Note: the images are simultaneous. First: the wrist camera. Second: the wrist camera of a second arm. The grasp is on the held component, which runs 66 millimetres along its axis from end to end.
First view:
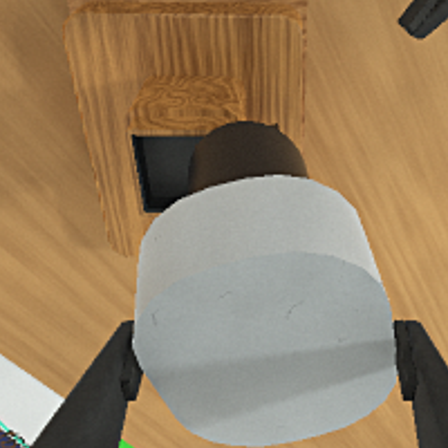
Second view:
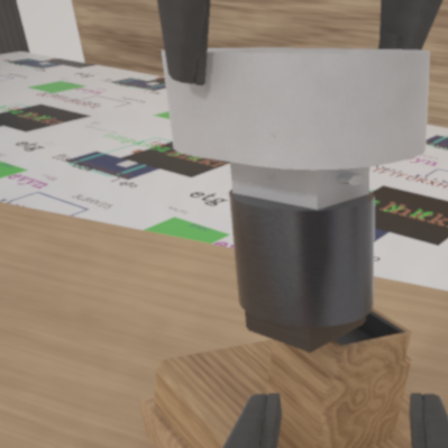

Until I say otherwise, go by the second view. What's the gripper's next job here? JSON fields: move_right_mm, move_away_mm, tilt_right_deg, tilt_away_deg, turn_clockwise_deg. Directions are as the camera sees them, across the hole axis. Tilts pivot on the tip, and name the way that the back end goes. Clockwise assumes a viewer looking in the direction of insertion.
{"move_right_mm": 10.8, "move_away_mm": 15.7, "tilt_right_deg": 10, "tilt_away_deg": 0, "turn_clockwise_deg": 13}

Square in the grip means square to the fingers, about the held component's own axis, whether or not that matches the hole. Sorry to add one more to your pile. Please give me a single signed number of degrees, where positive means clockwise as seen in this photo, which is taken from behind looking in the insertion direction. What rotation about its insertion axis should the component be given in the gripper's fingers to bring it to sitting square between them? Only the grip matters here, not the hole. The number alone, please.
12

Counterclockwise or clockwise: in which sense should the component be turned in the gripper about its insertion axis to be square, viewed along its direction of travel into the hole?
Clockwise
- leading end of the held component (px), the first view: x=246, y=166
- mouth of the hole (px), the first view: x=181, y=176
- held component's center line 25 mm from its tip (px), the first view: x=255, y=226
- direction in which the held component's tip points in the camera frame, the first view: [-0.14, -0.70, 0.71]
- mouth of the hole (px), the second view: x=347, y=320
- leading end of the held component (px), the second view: x=306, y=327
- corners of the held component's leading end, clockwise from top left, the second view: x=249, y=331, x=303, y=306, x=362, y=324, x=310, y=353
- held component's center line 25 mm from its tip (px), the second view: x=302, y=235
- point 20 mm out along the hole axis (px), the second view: x=360, y=254
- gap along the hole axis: 2.7 mm
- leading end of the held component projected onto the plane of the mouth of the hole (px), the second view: x=305, y=336
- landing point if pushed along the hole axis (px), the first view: x=247, y=161
